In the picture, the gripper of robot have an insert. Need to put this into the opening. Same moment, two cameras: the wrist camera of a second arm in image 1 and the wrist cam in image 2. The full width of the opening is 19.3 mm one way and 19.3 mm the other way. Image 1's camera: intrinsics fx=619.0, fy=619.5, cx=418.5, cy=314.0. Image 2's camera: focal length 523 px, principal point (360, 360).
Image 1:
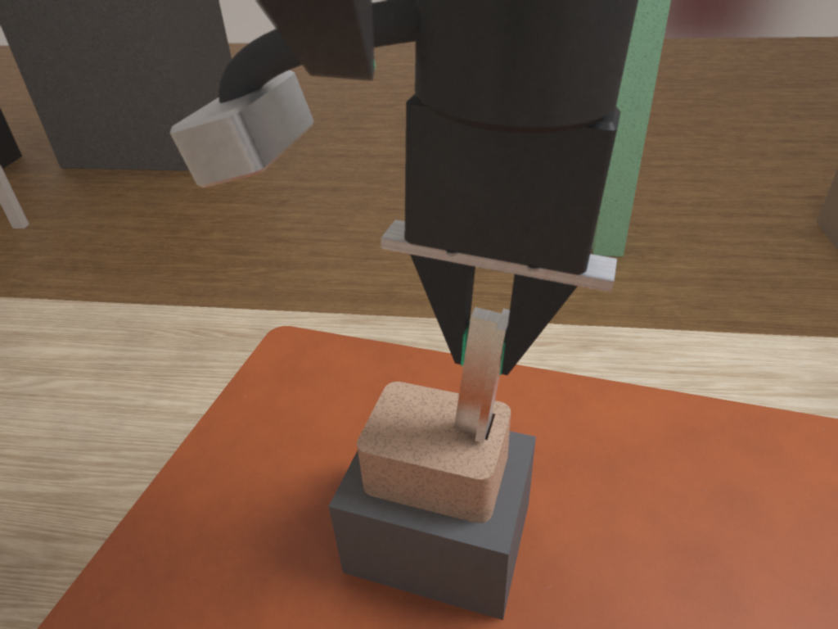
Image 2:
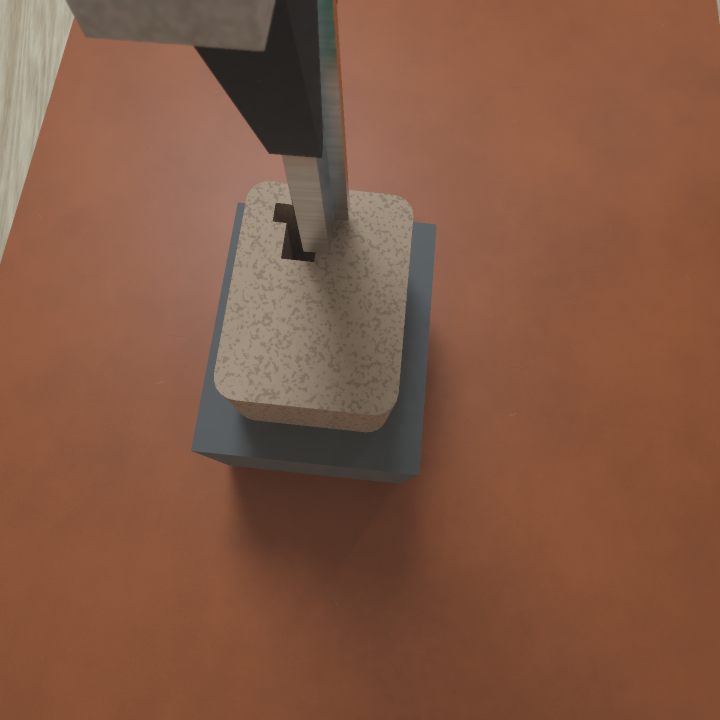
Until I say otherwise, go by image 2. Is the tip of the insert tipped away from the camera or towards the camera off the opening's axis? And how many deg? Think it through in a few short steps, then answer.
If it were straight, the insert would be seen about 30° from end-on
It's seen about 36° from end-on
Its upper end leans 36 - 30 = 6° away from the camera, so its tip points towards the camera
=> towards, 6°
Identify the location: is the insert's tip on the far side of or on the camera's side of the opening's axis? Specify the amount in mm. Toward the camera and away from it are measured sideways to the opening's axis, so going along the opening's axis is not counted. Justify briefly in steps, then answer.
Image 2: tip at (320, 229), opening at (301, 232)
Image 1: tip at (471, 427), opening at (473, 423)
Let g be the gap along the axis, d the offset away from image 2's camera, and s the offset to the right in image 2
s ≈ 5.9 mm
In image 2 it looks 0.4 mm out along the axis: 0.49 g + 0.87 d - 0.03 s = 0.4
In image 1 it looks -2.2 mm out along the axis: 0.68 g - 0.01 d - 0.74 s = -2.2
Solving: g = 3.2 mm, d = -1.1 mm
=> camera's side, 1.1 mm
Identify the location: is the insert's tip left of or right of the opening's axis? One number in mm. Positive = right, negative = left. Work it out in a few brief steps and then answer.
Tip at (320, 229), opening at (301, 232)
Gap along the axis ≈ 3.1 mm
Pushed straight in, it lands at (320, 234)
Its miss has a component of 18.6 px right
Scale that way ≈ 3.17 px/mm
Offset = 18.6 / 3.17 = 5.9 mm
=> +5.9
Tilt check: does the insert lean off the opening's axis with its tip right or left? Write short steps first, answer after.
Tip at (320, 229)
20 mm back along its center line: (313, 185)
If it were straight, that would be at (317, 192)
The difference has a component of 3.6 px left
At about 3.65 px/mm, that's 3.6 / 3.65 = 1.0 mm
Its upper end leans asin(1.0 / 20) = 3° that way, so its tip points right
=> right
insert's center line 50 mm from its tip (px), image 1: (484, 352)
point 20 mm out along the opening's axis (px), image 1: (474, 396)
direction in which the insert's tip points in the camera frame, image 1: [-0.08, 0.81, 0.58]
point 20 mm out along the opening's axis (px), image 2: (296, 196)
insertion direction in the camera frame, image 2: [-0.04, 0.27, 0.96]
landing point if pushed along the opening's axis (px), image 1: (471, 431)
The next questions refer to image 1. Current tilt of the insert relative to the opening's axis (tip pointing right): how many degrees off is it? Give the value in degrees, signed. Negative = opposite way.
-7
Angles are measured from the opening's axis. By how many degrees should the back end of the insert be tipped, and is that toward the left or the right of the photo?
7°, toward the left.
